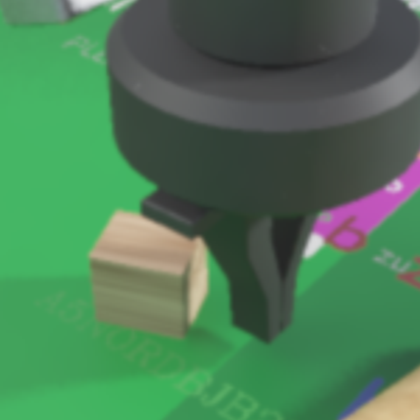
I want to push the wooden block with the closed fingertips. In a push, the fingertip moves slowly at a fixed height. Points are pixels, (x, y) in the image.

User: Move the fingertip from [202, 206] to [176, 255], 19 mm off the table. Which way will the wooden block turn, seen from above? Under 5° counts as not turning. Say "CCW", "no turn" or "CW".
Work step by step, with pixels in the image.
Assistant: In the image, it goes mostly down.
The center of mass is at [150, 274]. Projected to the push's height, it's at [149, 263].
The push's line passes right of the center of mass.
Pushing down, right of the center of mass, turns it clockwise.
Answer: CW
